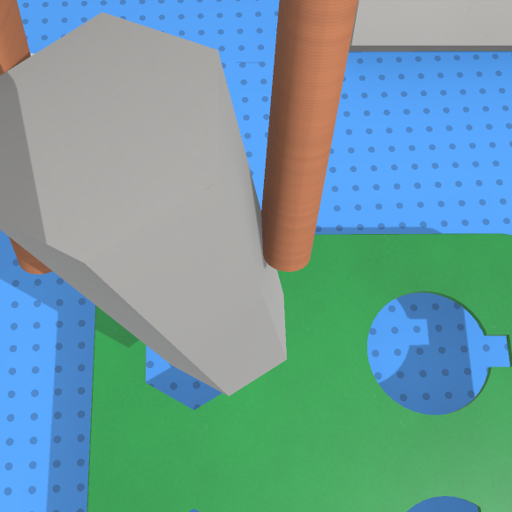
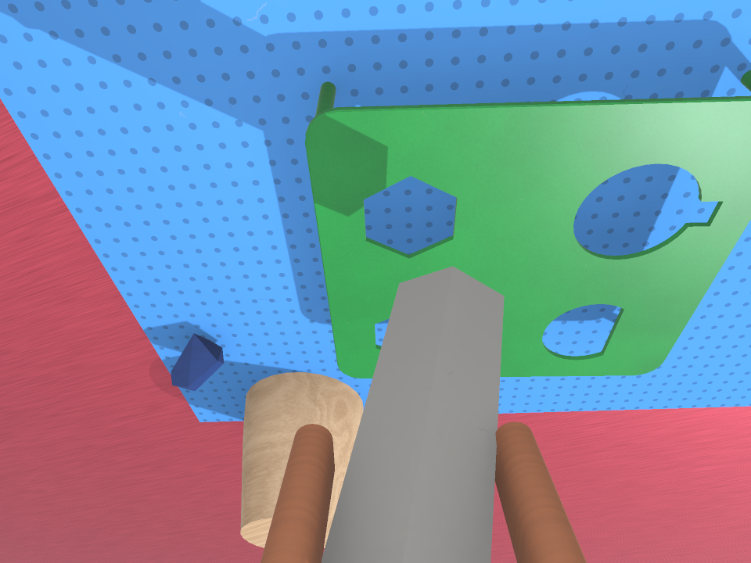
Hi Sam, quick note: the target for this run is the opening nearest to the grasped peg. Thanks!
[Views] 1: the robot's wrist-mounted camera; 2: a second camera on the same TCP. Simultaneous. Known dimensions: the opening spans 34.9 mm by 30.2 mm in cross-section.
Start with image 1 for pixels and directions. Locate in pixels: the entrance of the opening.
(193, 353)

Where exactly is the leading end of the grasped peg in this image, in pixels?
(227, 330)

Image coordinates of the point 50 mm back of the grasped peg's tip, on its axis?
(175, 250)

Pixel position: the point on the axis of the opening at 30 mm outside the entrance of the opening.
(190, 335)

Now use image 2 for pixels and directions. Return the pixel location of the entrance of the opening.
(409, 220)

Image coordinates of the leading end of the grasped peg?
(448, 311)

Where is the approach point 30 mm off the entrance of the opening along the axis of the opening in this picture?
(413, 284)

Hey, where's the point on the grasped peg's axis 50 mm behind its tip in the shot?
(422, 475)

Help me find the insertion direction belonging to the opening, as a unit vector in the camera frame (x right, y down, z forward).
[0.01, -0.71, 0.70]

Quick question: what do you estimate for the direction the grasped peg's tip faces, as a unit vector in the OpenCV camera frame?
[0.22, -0.65, 0.73]

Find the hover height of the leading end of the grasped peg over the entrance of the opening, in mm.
39.9 mm

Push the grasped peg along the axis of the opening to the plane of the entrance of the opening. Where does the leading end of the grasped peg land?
(438, 221)

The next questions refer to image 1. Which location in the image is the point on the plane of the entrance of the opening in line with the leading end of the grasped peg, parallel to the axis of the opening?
(224, 355)

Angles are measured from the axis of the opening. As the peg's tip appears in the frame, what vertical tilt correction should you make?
Tip tilted up

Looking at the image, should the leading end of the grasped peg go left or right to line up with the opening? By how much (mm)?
Left, 9.5 mm

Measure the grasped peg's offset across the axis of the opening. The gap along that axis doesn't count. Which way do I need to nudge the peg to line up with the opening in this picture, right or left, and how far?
Left, 9.5 mm

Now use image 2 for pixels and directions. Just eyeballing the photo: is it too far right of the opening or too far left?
It's too far right.
